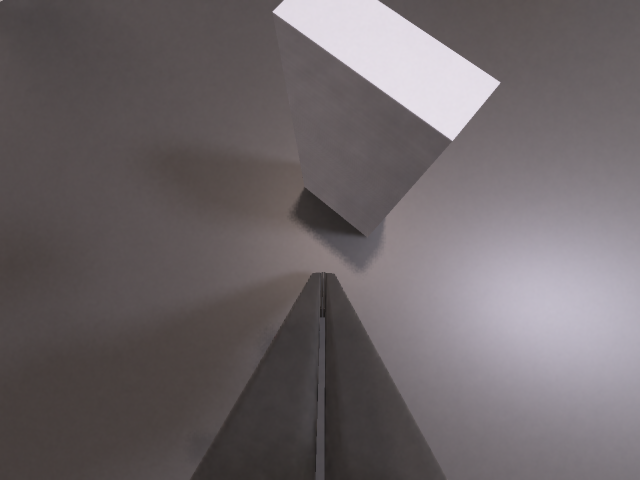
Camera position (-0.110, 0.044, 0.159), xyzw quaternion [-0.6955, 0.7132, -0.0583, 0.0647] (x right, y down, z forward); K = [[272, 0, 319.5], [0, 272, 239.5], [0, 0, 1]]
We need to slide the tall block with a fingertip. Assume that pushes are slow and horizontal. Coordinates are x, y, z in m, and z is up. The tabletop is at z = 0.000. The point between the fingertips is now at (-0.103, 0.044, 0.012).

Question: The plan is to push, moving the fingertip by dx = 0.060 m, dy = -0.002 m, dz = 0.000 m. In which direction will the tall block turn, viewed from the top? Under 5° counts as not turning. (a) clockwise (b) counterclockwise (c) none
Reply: a

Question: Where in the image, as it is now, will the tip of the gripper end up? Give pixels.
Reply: (323, 171)

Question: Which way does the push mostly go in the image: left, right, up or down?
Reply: up

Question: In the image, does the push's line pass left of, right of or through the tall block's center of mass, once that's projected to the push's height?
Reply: Left of it

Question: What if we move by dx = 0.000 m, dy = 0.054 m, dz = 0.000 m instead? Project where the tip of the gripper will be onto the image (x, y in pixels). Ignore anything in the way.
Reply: (222, 278)

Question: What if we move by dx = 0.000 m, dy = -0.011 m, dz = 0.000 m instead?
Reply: (342, 275)

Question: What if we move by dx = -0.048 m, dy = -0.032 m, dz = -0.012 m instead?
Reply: (384, 363)
